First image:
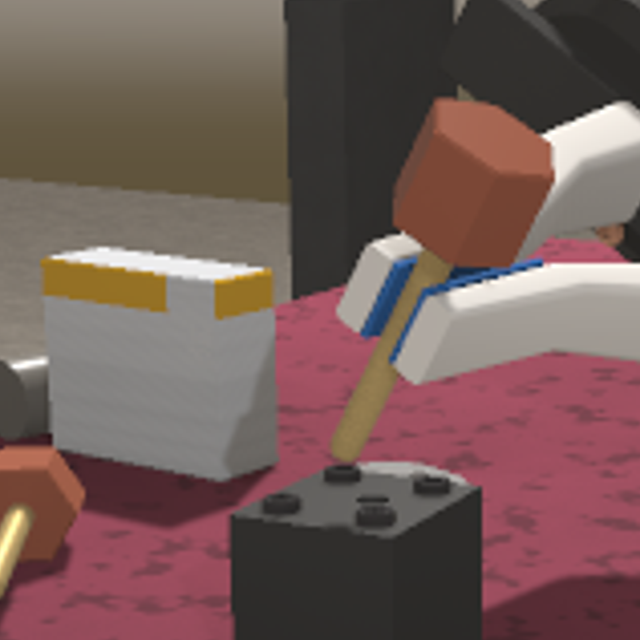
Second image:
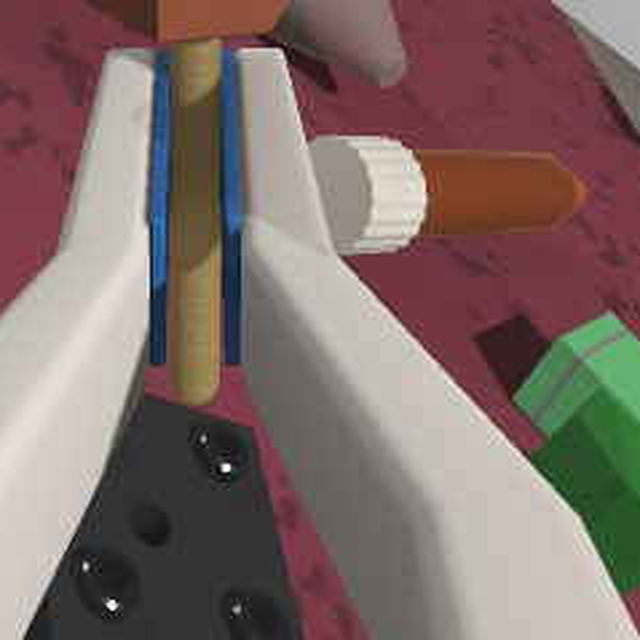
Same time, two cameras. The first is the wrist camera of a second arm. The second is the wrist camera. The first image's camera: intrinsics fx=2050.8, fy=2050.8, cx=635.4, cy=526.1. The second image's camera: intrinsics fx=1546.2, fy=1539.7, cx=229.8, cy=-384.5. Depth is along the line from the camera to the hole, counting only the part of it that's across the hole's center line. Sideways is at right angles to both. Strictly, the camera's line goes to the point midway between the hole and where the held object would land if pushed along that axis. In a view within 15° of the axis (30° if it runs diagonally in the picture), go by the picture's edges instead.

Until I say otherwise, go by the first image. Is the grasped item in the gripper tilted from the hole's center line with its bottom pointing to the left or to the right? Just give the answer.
Left

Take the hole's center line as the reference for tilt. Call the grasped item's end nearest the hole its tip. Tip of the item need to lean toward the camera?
Yes

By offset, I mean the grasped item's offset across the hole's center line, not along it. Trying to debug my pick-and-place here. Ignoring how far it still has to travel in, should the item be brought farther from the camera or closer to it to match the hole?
Farther

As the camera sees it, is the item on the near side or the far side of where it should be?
the near side

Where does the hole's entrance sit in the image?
(373, 500)

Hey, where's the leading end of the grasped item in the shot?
(340, 457)

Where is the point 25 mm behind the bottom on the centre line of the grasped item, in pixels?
(406, 321)

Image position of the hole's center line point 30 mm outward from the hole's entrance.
(370, 298)

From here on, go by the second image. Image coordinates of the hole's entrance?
(148, 522)

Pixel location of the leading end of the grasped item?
(195, 399)

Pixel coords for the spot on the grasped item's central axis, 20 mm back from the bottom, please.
(195, 206)

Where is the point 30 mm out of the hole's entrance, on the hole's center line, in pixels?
(326, 272)

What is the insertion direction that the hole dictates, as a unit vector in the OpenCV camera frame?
[-0.52, 0.83, 0.19]

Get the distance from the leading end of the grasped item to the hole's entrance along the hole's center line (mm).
8.0

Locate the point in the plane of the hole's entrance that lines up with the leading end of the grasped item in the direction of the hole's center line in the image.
(151, 461)

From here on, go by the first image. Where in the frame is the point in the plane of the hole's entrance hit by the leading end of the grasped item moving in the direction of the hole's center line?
(341, 510)
